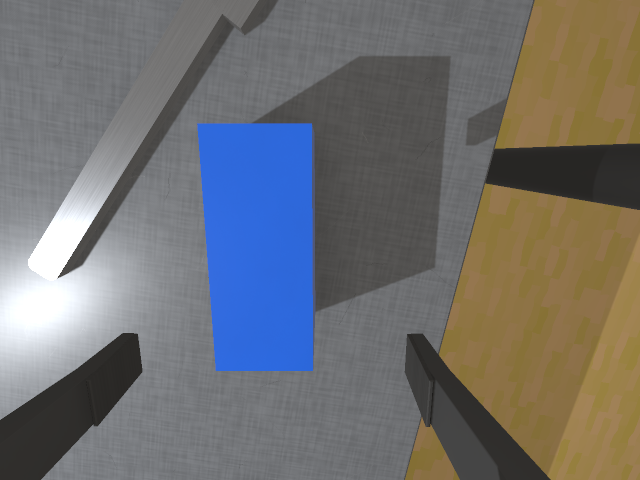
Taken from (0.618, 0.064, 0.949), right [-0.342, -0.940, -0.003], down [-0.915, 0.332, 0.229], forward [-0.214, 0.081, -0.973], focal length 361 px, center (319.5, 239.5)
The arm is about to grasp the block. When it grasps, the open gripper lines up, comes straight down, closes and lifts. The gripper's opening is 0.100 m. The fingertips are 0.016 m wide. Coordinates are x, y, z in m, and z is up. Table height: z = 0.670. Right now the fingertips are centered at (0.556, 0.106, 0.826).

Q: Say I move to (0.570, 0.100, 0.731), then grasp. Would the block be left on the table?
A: No.

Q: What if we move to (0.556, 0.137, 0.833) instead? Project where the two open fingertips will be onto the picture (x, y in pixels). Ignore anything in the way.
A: (54, 388) and (328, 389)

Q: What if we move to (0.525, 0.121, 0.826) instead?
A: (142, 429) and (393, 429)

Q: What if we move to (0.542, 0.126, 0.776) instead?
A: (165, 335) and (356, 335)

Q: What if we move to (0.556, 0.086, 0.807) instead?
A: (205, 313) and (440, 313)

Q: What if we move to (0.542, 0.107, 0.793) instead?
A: (186, 341) and (396, 341)

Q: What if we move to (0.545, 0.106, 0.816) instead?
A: (165, 360) and (407, 360)
